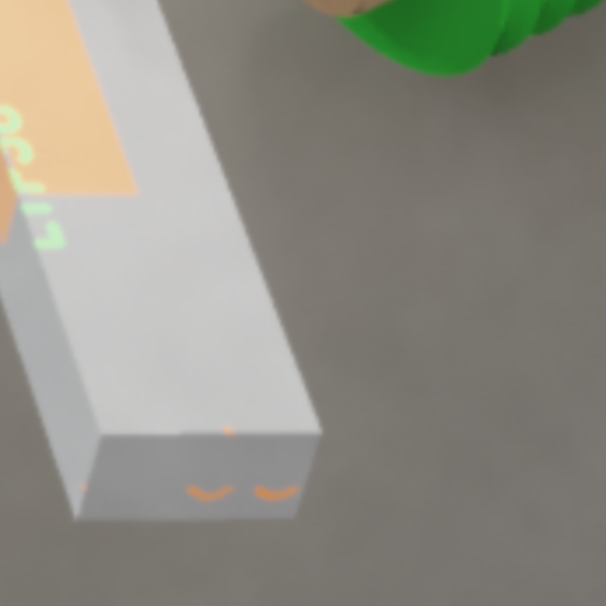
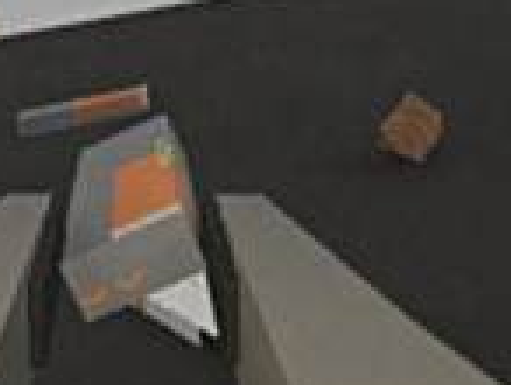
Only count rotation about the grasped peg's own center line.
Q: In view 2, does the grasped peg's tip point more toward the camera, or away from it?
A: Away
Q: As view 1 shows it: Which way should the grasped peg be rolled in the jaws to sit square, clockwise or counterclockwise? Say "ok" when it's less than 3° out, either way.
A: Counterclockwise
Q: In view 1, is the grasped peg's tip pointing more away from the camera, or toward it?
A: Toward
